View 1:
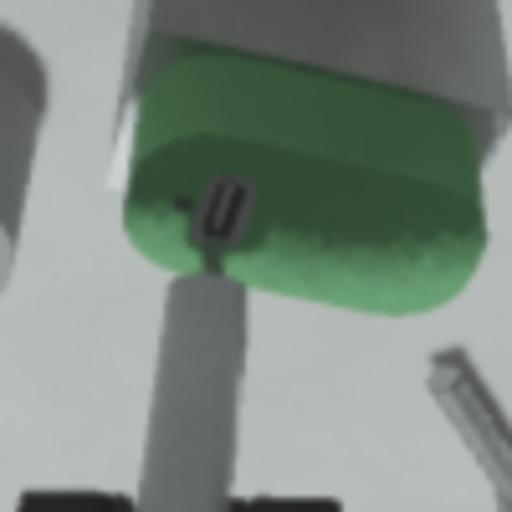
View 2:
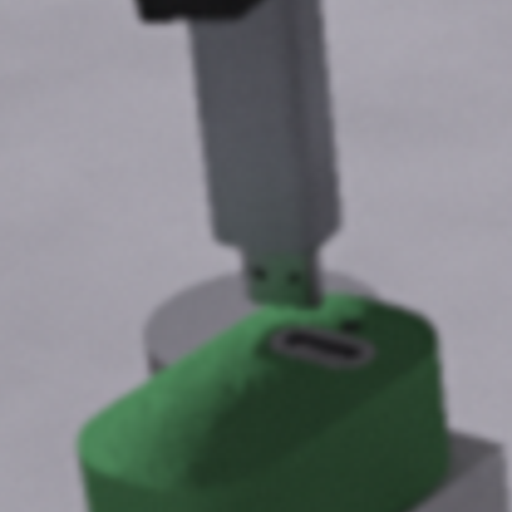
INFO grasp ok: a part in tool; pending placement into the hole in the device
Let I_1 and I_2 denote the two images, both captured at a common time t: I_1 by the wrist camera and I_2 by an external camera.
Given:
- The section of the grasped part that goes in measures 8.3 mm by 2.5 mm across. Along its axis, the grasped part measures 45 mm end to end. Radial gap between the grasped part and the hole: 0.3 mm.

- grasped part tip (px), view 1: [214, 262]
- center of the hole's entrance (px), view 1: [223, 212]
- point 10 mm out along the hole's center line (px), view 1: [219, 279]
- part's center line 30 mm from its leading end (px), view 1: [186, 493]
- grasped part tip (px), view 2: [285, 302]
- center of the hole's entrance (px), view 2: [322, 346]
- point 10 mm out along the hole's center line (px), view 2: [311, 251]
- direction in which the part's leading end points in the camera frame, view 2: [0.05, 0.86, 0.51]
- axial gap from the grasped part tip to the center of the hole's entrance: 0.0038 m
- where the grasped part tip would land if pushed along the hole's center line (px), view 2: [289, 338]
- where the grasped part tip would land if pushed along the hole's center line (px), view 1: [215, 237]
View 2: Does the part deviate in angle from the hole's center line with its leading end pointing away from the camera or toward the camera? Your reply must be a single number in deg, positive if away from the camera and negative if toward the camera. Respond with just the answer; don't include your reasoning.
-1.9
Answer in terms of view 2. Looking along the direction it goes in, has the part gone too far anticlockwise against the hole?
Yes
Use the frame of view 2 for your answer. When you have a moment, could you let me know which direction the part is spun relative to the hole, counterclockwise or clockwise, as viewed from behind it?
Counterclockwise
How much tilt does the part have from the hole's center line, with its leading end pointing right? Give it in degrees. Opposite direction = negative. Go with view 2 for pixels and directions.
-1.0
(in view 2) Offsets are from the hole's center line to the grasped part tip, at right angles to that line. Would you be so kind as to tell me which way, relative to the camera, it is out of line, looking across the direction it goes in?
Away from the camera
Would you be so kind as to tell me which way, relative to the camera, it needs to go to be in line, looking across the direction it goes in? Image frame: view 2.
Toward the camera
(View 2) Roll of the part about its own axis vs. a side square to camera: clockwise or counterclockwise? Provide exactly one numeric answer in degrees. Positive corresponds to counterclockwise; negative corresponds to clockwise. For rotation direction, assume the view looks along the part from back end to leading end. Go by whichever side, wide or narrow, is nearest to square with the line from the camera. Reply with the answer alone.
-28.0
